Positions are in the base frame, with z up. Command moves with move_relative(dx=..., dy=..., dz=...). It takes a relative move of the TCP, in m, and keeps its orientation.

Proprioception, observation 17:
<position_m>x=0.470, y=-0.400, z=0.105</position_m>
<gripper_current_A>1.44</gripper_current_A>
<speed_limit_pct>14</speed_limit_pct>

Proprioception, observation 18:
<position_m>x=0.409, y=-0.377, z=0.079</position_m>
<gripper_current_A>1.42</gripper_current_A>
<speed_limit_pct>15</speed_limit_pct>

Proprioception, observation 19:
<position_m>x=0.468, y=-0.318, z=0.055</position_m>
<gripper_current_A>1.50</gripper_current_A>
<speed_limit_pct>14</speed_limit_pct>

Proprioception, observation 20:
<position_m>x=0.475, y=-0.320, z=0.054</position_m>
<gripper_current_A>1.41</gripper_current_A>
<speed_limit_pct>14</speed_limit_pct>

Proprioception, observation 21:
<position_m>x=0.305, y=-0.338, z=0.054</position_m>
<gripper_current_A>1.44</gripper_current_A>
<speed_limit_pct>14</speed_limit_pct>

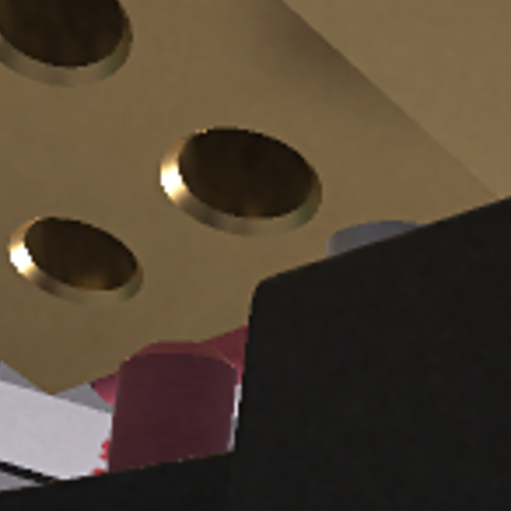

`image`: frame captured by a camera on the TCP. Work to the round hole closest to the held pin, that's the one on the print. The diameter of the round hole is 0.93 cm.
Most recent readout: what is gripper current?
1.44 A

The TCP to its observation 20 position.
move_relative(dx=0.170, dy=0.018, dz=0.000)
